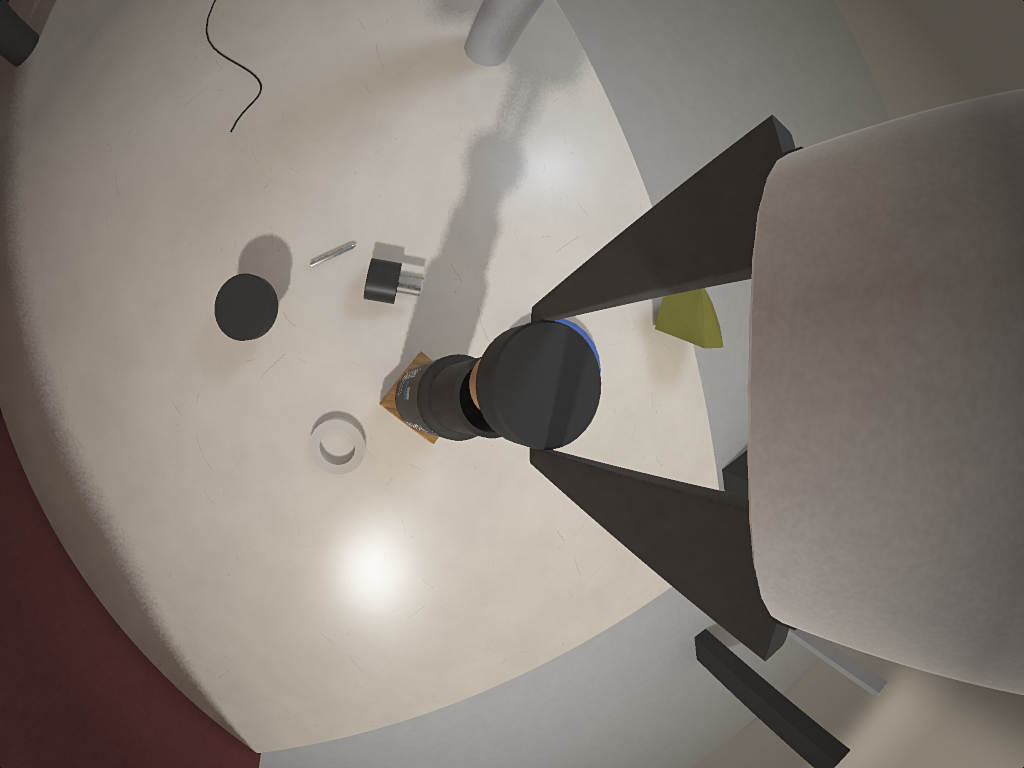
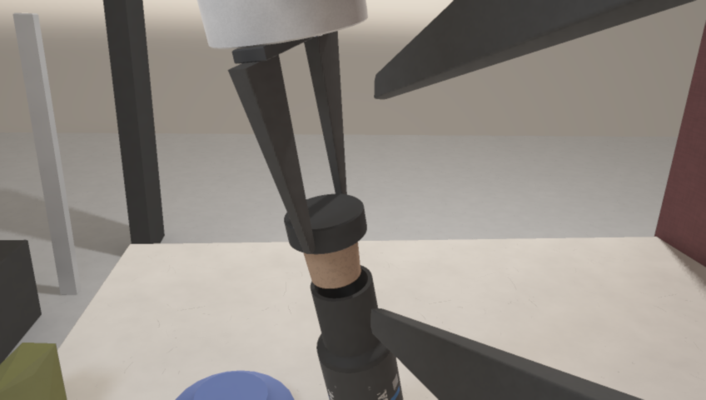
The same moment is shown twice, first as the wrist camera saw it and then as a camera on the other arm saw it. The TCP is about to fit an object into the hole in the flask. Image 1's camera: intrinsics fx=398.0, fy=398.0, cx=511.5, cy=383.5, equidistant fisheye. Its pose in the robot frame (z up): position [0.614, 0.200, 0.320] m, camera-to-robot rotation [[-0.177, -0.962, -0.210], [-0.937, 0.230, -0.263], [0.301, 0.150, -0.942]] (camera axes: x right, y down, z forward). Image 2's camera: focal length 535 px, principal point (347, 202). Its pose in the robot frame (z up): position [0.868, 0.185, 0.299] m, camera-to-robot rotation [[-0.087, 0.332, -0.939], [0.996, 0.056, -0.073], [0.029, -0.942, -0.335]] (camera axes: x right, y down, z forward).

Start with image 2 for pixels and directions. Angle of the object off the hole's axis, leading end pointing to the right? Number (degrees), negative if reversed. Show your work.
Leading end at (335, 273)
30 mm back along its center line: (327, 230)
If it were straight, that would be at (326, 231)
The difference has a component of 1.0 px to the right
At about 1.71 px/mm, that's 1.0 / 1.71 = 0.6 mm
Its rear end leans asin(0.6 / 30) = 1° that way, so its leading end points to the left
Final answer: -1
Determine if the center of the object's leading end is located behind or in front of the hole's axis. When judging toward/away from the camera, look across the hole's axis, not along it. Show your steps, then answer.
Image 2: leading end at (335, 273), hole at (341, 281)
Image 1: leading end at (501, 384), hole at (493, 396)
Let g be the gap along the axis, d the offset away from image 2's camera, and s the offset to the right in image 2
s ≈ -2.1 mm
In image 2 it looks 5.1 mm out along the axis: 0.82 g + 0.57 d = 5.1
In image 1 it looks -5.5 mm across the axis (down is positive): 0.9 d + 0.44 s = -5.5
Solving: g = 9.8 mm, d = -5.1 mm
Final answer: in front
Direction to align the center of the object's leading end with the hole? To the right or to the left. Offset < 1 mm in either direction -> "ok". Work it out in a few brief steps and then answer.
Leading end at (335, 273), hole at (341, 281)
Gap along the axis ≈ 9.7 mm
Pushed straight in, it lands at (338, 286)
Its miss has a component of 3.4 px to the left
Scale that way ≈ 1.61 px/mm
Offset = 3.4 / 1.61 = 2.1 mm
Final answer: right
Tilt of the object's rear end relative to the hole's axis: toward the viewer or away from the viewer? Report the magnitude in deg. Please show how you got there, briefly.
Leading end at (335, 273)
30 mm back along its center line: (327, 230)
If it were straight, that would be at (326, 231)
The difference has a component of 1.0 px away from the viewer
At about 0.84 px/mm, that's 1.0 / 0.84 = 1.2 mm
Its rear end leans asin(1.2 / 30) = 2° that way, so its leading end points toward the viewer
Final answer: 2° away
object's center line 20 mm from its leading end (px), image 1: (521, 384)
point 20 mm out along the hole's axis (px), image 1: (512, 396)
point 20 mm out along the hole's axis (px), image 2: (335, 254)
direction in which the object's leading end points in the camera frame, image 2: [0.16, 0.90, 0.41]
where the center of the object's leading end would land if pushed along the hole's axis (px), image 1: (492, 385)
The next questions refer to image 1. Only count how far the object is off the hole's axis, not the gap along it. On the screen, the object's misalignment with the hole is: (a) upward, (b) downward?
(a) upward
